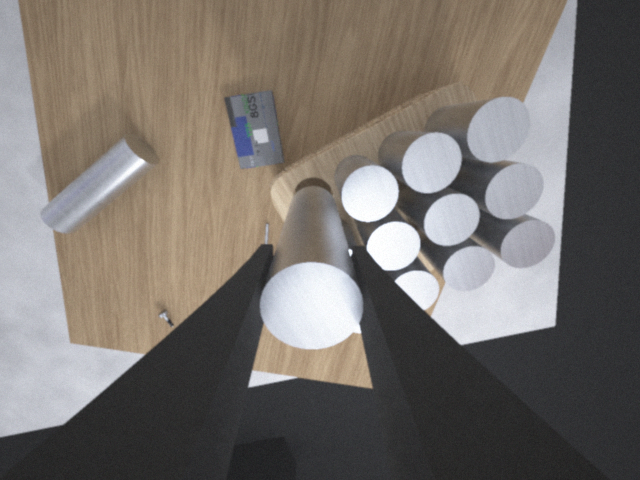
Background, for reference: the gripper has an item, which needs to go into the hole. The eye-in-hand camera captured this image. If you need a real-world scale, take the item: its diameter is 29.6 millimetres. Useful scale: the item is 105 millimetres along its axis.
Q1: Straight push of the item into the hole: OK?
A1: Yes. It's lined up and straight, so push it straight in.
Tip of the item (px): [313, 209]
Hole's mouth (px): [313, 197]
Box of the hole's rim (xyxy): [293, 177, 333, 217]
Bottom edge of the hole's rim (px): [313, 217]
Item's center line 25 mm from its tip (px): [312, 221]
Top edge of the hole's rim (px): [313, 177]
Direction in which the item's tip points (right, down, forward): [0.00, -0.37, 0.93]
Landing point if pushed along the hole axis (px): [313, 197]
